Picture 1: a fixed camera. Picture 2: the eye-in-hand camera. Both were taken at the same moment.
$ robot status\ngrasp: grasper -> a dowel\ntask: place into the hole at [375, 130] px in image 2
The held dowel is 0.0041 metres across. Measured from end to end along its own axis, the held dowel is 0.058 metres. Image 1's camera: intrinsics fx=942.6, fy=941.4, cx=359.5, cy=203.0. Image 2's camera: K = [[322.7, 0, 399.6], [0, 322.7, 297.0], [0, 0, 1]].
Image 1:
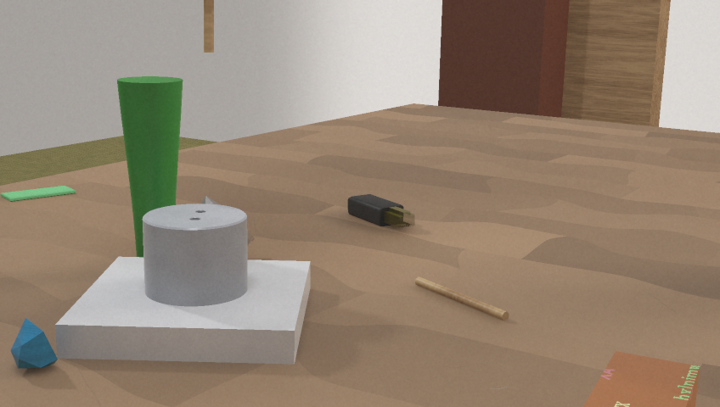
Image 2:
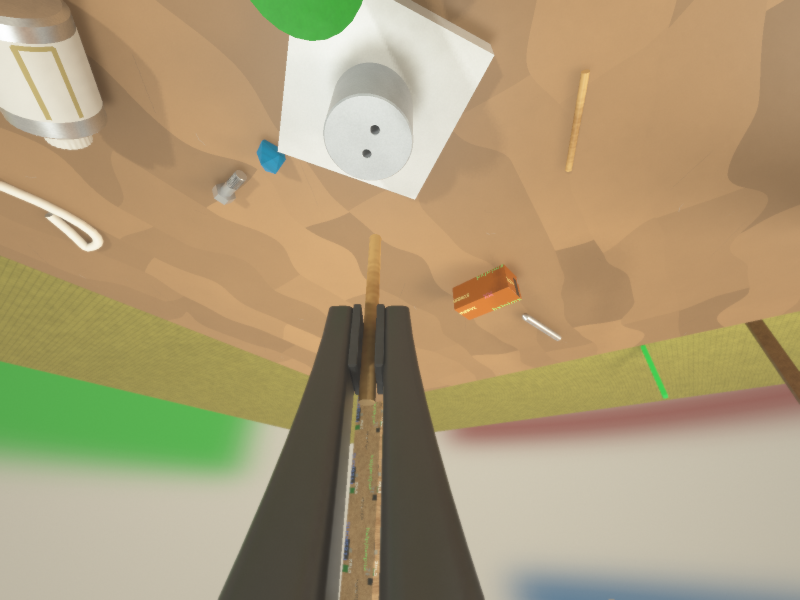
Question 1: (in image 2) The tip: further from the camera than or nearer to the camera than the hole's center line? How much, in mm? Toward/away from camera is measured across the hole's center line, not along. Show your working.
Image 2: tip at (375, 238), hole at (375, 130)
Image 1: tip at (208, 52), hole at (200, 211)
Let g be the gap along the axis, d the offset away from image 2's camera, and s the offset to the right in image 2
s ≈ 4.4 mm
In image 2 it looks 33.4 mm out along the axis: 0.48 g + 0.88 d - 0.02 s = 33.4
In image 1 it looks 63.8 mm out along the axis: 0.97 g - 0.24 d + 0.01 s = 63.8
Solving: g = 66.2 mm, d = 1.9 mm
Answer: 1.9 mm further

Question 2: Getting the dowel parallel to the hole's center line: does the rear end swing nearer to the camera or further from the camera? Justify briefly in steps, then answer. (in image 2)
If it were straight, the dowel would be seen about 45° from end-on
It's seen about 41° from end-on
Its rear end leans 45 - 41 = 4° nearer to the camera, so its tip points further from the camera
Answer: Further
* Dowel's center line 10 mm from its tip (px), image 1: (208, 27)
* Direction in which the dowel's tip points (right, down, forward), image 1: [-0.02, 0.99, 0.15]
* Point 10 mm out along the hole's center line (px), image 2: (373, 142)
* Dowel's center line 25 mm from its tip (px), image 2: (372, 293)
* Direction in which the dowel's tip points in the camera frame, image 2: [-0.01, -0.78, 0.62]
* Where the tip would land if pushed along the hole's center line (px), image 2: (384, 136)
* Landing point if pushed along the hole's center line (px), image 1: (211, 212)

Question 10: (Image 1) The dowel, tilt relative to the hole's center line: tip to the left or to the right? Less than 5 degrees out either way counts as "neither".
neither
